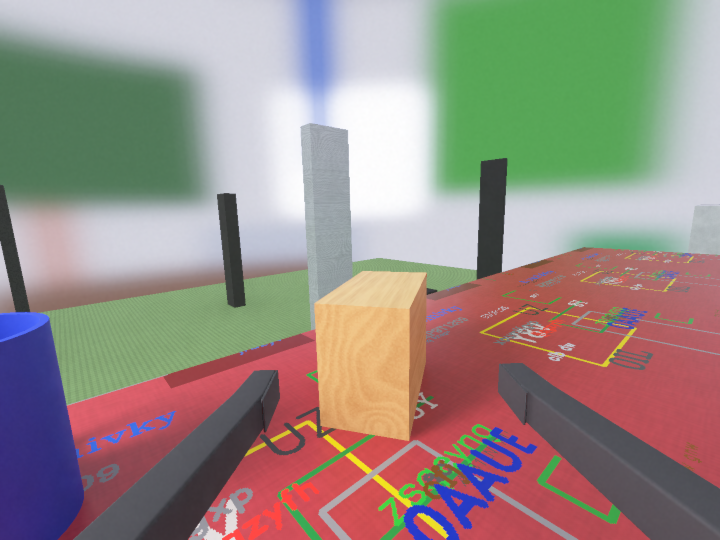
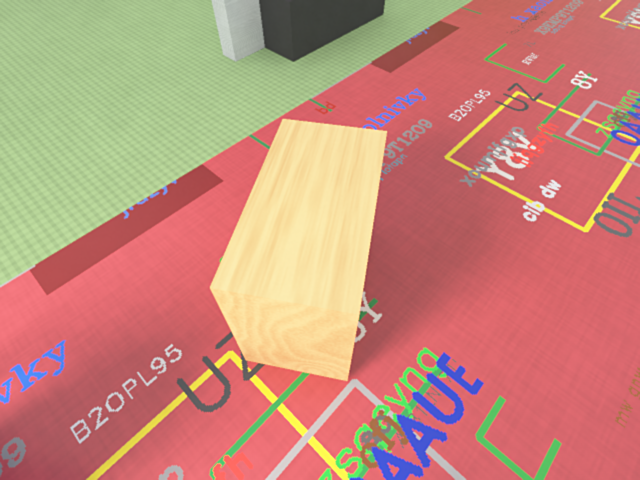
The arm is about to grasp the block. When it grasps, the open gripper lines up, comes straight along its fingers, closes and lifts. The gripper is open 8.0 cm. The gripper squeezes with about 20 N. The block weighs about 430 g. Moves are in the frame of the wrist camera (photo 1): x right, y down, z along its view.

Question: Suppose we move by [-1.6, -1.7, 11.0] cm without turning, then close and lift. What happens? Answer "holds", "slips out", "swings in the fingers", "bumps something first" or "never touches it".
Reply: bumps something first

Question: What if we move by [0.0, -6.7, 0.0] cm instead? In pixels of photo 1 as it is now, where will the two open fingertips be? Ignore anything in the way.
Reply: [279, 199] and [498, 193]

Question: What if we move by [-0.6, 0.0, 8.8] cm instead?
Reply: [302, 336] and [430, 332]
